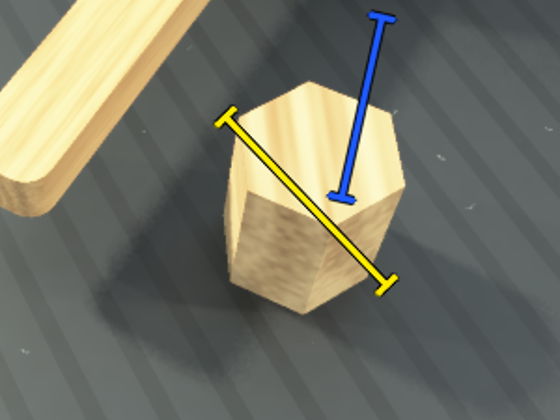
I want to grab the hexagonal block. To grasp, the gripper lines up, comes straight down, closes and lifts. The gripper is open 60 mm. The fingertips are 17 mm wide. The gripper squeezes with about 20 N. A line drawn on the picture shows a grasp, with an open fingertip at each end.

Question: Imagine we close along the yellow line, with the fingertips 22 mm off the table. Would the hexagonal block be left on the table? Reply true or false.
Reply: false
